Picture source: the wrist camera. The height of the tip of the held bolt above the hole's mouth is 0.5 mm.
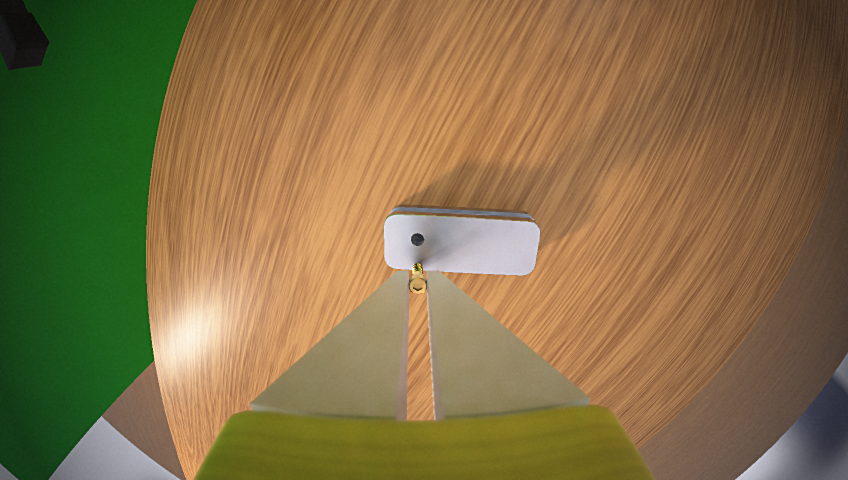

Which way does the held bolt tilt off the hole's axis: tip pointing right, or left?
Left

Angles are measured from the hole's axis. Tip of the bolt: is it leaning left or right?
Left.

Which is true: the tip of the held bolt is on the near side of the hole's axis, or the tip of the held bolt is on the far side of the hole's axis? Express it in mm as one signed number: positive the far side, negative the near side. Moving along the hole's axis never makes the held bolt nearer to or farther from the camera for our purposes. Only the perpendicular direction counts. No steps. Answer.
16.1

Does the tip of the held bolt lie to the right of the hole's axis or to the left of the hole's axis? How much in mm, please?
Right, 4.1 mm

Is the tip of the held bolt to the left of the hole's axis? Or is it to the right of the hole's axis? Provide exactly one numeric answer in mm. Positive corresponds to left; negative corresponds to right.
-4.1

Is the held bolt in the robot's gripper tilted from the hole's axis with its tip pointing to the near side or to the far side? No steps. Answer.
Far side

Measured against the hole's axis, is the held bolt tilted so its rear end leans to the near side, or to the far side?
Near side
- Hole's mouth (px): (417, 239)
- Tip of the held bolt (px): (417, 267)
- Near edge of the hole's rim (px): (419, 233)
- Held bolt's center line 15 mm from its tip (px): (417, 278)
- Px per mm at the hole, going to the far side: 1.7
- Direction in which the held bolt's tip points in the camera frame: [-0.02, -0.29, 0.96]
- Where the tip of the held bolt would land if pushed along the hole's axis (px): (417, 267)
